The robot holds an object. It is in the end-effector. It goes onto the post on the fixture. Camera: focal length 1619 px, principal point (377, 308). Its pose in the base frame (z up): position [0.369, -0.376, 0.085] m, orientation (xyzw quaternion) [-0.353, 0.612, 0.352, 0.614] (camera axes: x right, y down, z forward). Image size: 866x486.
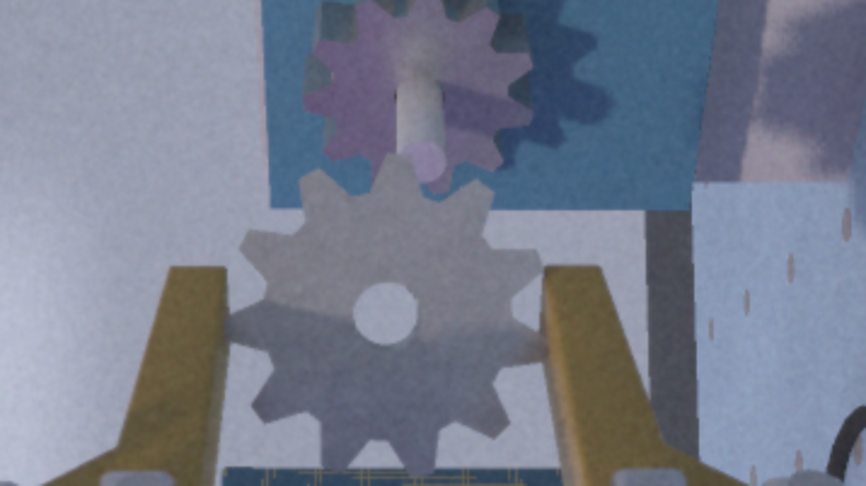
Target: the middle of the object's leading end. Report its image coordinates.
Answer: (385, 312)
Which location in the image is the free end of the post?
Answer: (421, 162)
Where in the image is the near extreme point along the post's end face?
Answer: (421, 140)
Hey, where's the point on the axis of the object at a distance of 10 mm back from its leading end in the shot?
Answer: (387, 315)
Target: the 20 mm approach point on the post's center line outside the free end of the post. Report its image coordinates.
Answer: (424, 238)
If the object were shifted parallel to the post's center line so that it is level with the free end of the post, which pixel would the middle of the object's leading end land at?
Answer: (384, 112)
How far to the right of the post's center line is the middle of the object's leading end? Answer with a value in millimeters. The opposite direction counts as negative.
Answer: -5
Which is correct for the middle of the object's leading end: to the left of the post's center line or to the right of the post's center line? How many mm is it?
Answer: Left, 5 mm
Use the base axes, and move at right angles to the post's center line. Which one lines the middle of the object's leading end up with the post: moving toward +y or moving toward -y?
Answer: +y
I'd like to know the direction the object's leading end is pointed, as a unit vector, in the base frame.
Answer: [0.54, 0.84, 0.02]
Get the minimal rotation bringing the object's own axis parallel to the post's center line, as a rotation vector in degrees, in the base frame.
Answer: [0, 1, -35]
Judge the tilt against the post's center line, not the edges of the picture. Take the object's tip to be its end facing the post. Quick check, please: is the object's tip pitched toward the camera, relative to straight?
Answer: No
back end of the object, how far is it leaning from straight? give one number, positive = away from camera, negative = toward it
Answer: -35°
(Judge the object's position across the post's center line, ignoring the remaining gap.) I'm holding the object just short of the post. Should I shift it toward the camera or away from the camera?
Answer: I should shift it away from the camera.
